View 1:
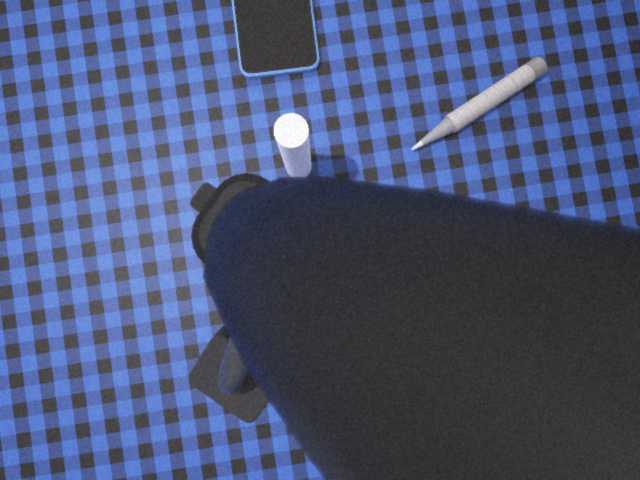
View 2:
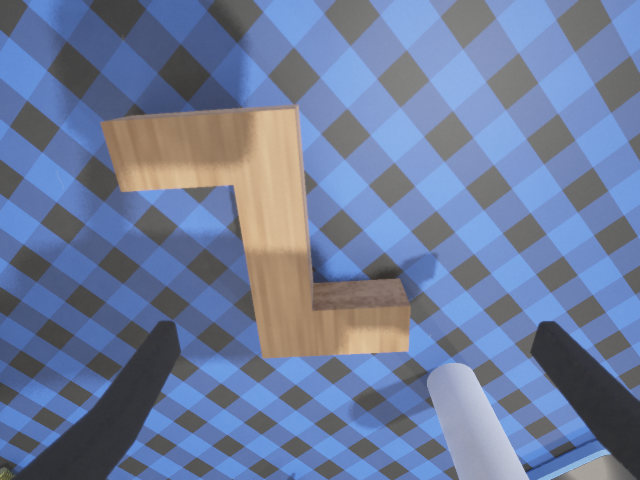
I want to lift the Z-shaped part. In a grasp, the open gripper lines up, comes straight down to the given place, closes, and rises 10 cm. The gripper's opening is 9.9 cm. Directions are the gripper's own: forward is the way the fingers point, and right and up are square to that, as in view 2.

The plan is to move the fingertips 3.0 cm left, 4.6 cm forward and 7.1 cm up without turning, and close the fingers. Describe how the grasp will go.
The fingers miss it, and close on air.

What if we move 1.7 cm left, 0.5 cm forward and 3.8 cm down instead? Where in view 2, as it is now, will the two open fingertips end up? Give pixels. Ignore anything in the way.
(151, 417) and (447, 418)
